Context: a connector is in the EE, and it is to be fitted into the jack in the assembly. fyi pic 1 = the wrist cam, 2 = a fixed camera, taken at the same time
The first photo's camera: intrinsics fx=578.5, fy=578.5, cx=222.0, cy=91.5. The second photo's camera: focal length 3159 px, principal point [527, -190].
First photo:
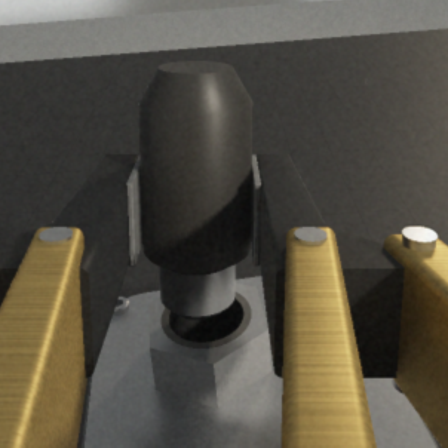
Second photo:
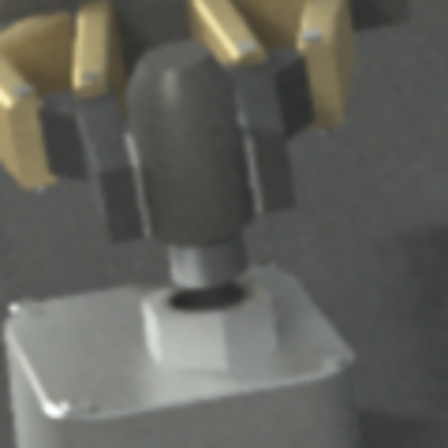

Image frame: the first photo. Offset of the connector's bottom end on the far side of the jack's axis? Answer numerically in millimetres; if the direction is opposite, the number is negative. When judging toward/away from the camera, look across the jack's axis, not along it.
-0.6
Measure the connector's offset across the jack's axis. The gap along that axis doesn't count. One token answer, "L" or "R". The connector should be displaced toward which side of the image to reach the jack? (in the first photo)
R
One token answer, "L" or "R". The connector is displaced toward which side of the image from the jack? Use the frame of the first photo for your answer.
L
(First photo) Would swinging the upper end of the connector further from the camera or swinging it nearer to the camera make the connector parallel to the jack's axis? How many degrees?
5 deg nearer
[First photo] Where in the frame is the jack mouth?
[206, 315]
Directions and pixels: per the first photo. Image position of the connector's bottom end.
[197, 304]
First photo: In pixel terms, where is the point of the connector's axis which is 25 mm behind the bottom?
[196, 196]
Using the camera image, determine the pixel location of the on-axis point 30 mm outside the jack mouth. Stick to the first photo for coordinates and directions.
[193, 193]
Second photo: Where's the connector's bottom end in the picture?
[212, 280]
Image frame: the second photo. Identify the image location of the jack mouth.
[207, 297]
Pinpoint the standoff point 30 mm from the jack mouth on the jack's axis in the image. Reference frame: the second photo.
[194, 164]
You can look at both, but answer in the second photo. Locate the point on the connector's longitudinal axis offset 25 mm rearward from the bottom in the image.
[194, 174]
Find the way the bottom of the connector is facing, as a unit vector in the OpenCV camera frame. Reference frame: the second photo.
[0.12, 0.94, 0.31]
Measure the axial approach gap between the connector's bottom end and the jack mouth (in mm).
3.6
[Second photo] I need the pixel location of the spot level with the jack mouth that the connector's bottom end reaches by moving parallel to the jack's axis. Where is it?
[214, 295]
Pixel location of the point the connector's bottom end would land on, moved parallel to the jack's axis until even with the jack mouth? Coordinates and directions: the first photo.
[199, 318]
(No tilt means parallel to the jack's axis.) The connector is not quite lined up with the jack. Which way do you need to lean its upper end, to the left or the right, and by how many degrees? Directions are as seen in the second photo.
To the right, 4°
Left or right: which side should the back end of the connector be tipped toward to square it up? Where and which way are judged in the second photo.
Right
